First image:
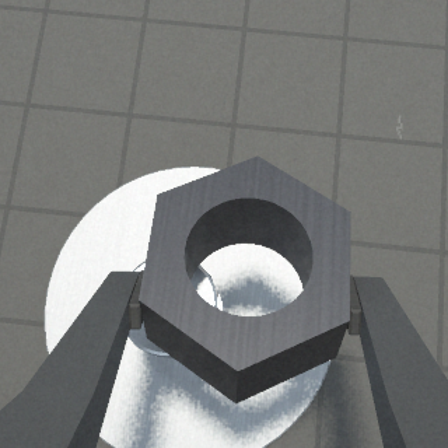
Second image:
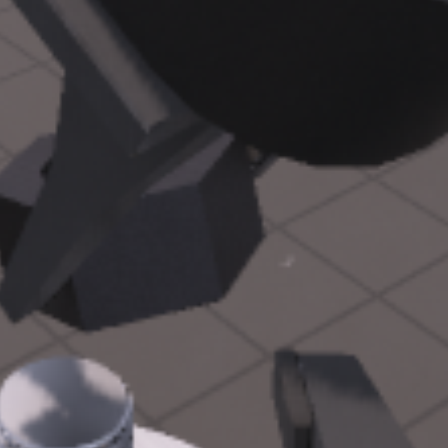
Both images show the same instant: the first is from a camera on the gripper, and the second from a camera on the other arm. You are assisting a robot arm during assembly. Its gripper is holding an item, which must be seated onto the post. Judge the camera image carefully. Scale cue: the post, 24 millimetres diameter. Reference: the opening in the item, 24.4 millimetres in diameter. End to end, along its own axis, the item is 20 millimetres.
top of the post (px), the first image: [167, 303]
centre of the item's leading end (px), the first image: [245, 296]
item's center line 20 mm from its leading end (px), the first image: [248, 255]
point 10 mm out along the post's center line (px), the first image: [163, 300]
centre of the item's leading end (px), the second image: [137, 269]
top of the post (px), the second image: [62, 401]
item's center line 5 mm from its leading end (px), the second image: [131, 242]
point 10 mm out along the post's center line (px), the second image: [60, 355]
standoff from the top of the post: 18 mm
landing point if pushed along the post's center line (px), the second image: [138, 349]
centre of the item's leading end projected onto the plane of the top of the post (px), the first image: [245, 303]
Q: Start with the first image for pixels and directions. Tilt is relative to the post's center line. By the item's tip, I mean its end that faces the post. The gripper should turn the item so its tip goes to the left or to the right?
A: So the tip goes to the right.
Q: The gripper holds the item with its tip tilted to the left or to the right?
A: The tip is tilted to the left.
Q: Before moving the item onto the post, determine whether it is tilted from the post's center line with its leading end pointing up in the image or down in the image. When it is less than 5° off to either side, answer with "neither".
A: down
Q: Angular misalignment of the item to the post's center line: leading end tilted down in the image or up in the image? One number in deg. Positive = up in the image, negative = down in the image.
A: -18
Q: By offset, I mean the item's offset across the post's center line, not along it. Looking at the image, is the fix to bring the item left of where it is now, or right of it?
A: The fix is to bring it left.
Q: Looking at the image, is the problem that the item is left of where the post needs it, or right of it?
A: It's right of it.
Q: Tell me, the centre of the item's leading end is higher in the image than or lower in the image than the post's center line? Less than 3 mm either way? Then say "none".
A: none
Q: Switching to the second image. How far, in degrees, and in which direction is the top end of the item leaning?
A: 11° to the left
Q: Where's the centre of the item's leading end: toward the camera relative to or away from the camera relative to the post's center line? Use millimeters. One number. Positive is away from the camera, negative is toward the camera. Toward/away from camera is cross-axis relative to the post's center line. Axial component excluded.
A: 12
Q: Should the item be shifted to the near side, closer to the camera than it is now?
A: Yes
